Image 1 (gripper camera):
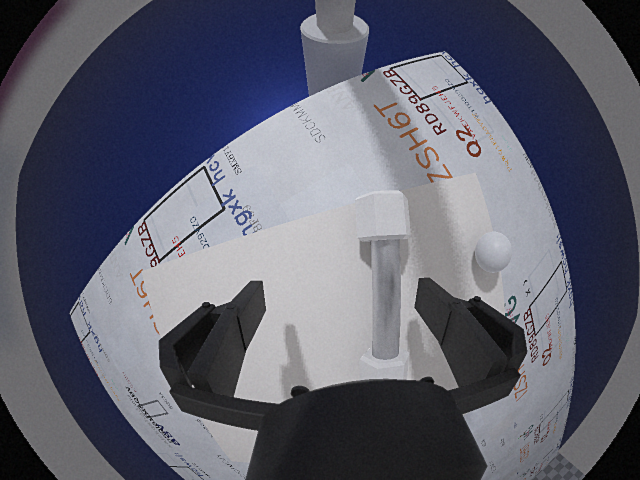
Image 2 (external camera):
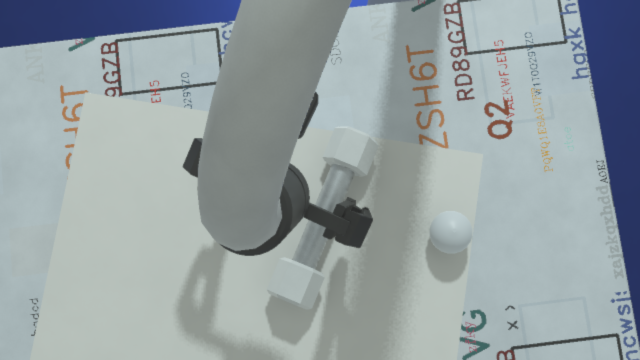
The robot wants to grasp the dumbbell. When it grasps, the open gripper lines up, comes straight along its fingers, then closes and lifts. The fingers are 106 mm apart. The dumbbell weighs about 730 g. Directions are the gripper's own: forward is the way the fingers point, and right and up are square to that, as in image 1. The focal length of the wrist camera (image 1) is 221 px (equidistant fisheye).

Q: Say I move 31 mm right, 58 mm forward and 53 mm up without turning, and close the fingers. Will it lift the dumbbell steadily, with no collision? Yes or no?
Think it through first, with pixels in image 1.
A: Open fingertips: (312, 209) and (427, 210)
Their height above the table: 9 mm
Way in: clear.
The fingers overlap it by 35 mm from their tips.
Width at the pads: 47 mm
Once gripped, the pads press on it head-on.
Weight: about 730 g
Center of mass: (386, 300)
That's more twist than the pads can resist.
Answer: No
